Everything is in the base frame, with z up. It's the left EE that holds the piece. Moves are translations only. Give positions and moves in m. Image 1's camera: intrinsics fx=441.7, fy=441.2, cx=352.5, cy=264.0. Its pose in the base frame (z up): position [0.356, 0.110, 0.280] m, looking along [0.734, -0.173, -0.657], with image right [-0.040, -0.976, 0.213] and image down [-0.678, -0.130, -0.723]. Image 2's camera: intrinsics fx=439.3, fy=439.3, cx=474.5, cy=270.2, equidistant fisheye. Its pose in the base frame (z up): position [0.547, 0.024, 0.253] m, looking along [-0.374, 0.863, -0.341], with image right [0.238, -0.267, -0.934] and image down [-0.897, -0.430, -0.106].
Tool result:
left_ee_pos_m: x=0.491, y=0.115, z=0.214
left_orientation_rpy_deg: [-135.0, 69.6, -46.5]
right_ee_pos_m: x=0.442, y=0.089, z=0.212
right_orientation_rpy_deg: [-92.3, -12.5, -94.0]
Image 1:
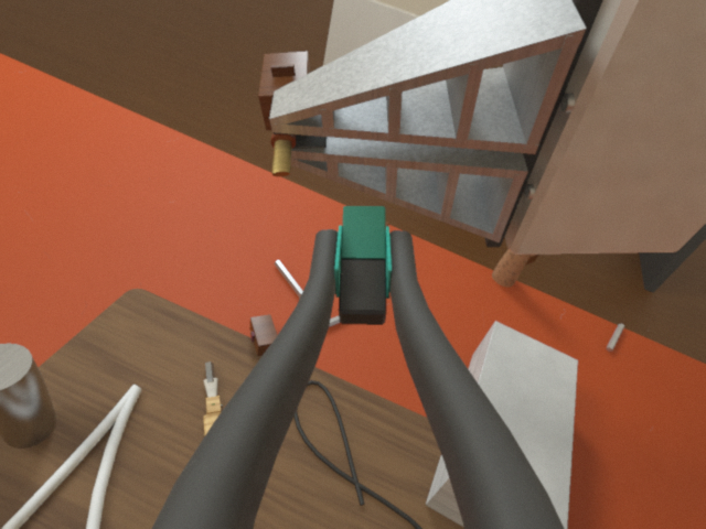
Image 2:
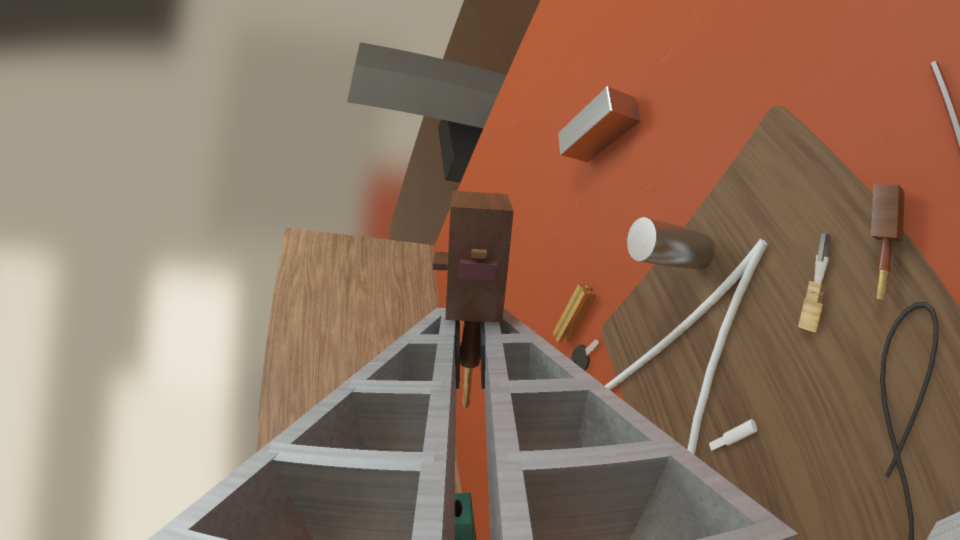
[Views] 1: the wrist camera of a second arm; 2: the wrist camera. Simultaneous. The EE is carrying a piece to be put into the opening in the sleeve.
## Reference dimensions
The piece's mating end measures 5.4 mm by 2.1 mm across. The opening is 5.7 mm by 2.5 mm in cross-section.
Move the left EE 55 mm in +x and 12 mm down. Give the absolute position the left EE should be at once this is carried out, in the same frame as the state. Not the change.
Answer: x=0.546, y=0.115, z=0.202
